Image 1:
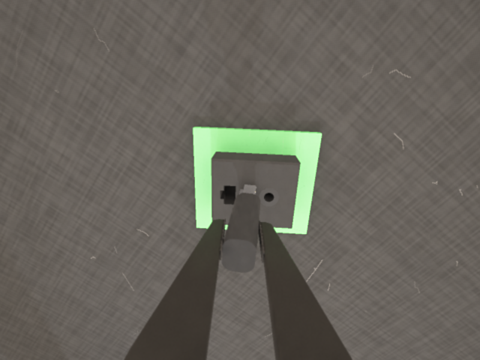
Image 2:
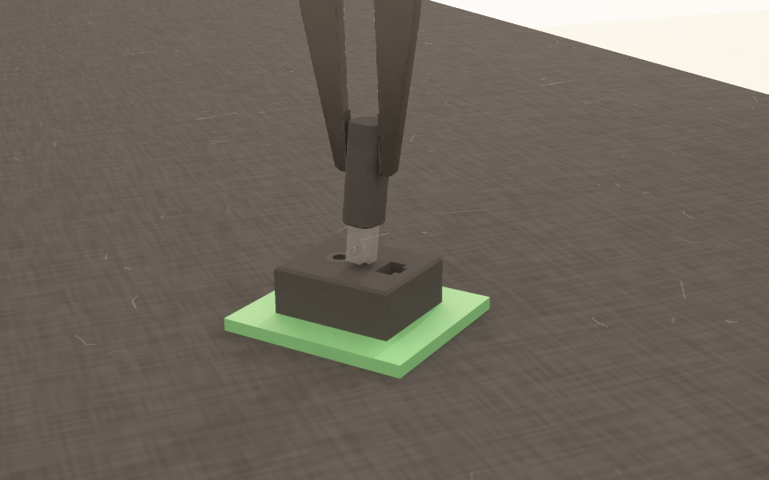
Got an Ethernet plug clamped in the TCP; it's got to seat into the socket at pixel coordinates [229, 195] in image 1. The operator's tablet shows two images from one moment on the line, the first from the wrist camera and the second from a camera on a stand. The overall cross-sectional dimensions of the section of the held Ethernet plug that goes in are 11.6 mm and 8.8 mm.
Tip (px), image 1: (249, 193)
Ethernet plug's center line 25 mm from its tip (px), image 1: (245, 216)
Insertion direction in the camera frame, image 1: [0.05, -0.36, 0.93]
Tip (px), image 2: (361, 259)
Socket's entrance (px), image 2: (390, 268)
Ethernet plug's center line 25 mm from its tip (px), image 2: (365, 197)
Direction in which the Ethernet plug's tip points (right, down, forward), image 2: [-0.07, 0.95, 0.32]
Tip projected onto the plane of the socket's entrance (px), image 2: (361, 264)
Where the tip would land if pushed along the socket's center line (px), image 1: (249, 192)
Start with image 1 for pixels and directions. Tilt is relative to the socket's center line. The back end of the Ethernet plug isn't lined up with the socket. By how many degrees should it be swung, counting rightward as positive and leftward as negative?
+3°
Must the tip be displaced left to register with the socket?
Yes
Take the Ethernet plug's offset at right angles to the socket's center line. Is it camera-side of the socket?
Yes.
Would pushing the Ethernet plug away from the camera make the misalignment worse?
No
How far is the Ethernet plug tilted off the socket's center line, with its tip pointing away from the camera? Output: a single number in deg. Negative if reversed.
-4
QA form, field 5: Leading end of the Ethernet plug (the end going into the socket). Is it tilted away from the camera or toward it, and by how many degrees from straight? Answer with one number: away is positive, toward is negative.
-4°
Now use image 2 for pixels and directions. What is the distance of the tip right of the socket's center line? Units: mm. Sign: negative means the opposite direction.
-11.3
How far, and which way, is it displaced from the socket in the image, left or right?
11.3 mm left
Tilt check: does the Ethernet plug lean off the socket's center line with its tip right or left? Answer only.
Left
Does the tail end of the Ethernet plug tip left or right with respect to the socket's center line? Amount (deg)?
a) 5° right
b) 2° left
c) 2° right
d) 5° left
a
